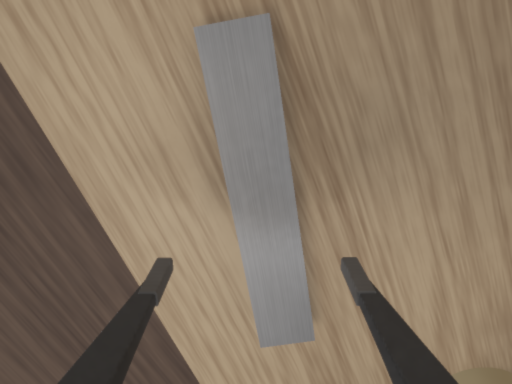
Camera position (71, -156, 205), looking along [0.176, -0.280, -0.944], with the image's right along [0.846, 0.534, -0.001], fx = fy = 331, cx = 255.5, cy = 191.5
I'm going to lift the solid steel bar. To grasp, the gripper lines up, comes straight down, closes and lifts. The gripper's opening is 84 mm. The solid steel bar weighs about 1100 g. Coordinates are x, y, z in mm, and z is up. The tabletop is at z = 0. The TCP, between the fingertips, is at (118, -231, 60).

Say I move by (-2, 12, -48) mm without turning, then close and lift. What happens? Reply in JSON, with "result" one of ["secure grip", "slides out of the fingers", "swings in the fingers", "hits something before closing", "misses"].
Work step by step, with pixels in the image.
Open fingertips: (197, 206) and (330, 206)
Their height above the table: 11 mm
Way in: clear.
The fingers overlap it by 6 mm from their tips.
Width at the pads: 40 mm
Once gripped, the pads press on it about 10° from head-on.
Weight: about 1100 g
Center of mass: (263, 204), 1 mm horizontally from the middle of where it's gripped
The pads can hold that.
Answer: {"result": "secure grip"}
